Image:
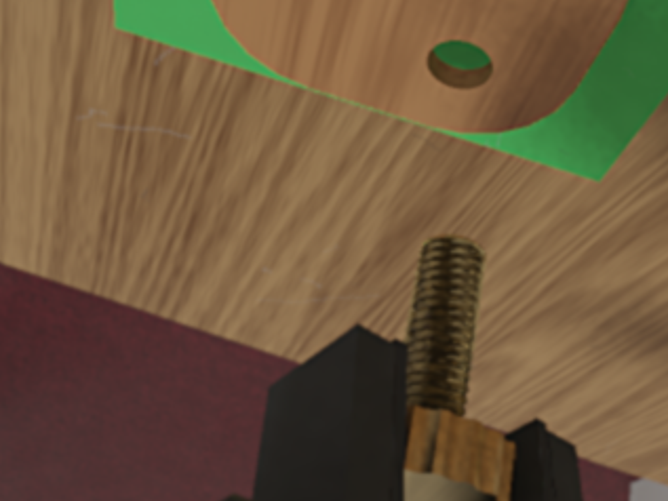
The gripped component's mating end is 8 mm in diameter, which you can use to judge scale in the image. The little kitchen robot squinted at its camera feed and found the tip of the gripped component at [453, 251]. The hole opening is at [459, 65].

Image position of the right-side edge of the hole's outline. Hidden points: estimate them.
[492, 71]
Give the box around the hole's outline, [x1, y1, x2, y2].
[426, 40, 492, 89]
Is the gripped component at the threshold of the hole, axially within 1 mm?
no
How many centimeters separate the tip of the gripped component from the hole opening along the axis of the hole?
3.03 cm
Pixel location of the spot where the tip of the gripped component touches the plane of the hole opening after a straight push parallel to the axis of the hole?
[487, 67]
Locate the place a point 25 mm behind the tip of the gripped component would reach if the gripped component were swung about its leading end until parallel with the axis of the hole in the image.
[415, 454]
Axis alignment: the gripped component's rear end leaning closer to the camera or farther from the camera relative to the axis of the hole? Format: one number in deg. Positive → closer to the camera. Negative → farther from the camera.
-1
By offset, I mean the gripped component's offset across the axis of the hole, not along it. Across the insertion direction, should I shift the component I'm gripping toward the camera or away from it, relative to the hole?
I should shift it away from the camera.
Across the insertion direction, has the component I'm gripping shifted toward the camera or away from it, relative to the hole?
It has shifted toward the camera.
